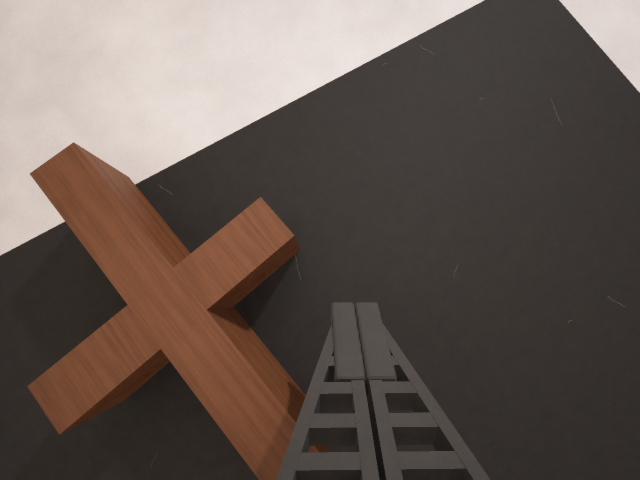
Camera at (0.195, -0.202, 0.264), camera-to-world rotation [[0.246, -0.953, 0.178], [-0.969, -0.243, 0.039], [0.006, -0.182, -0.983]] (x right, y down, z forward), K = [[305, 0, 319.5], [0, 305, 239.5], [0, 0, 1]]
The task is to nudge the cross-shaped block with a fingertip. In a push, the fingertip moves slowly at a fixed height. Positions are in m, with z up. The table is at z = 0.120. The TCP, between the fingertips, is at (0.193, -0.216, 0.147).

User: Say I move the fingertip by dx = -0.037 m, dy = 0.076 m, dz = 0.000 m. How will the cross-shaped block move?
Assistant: It slides, and turns clockwise by about 40° (seen from above).
